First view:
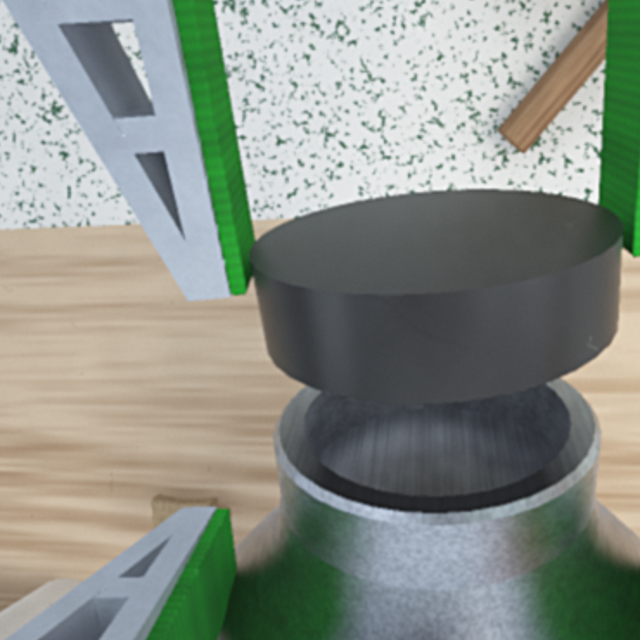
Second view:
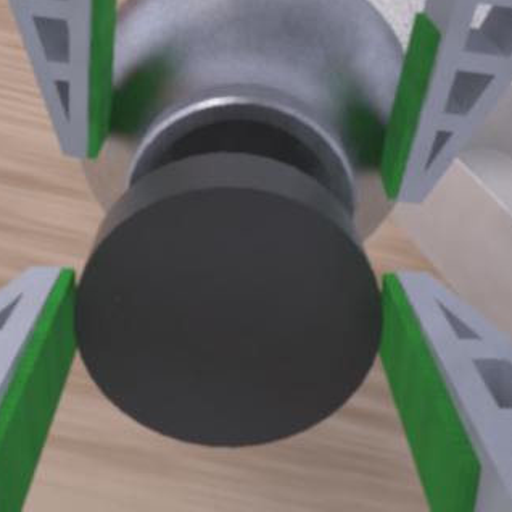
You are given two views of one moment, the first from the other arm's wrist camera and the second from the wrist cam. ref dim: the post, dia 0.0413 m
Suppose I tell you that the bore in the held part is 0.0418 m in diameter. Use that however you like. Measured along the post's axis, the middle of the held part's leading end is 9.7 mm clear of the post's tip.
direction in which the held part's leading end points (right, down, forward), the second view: [0.02, -0.33, 0.94]
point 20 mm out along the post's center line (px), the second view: [235, 274]
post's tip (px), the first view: [436, 413]
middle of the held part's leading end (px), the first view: [440, 319]
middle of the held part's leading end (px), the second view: [226, 280]
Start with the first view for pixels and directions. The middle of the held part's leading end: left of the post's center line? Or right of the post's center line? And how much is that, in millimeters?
right, 0.7 mm
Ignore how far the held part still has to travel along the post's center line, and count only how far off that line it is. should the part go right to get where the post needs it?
no
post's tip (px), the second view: [238, 211]
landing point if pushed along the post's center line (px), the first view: [441, 384]
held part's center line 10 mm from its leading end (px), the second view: [227, 318]
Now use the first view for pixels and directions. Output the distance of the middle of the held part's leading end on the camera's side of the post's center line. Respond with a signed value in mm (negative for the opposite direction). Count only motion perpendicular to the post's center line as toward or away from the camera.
-7.8
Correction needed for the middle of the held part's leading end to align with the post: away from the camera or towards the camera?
towards
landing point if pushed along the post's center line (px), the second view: [229, 249]
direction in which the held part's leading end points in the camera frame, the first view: [0.08, 0.90, 0.43]
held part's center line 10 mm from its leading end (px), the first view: [435, 246]
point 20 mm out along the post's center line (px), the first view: [433, 264]
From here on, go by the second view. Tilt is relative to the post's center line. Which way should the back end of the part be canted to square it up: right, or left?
It should be canted left.
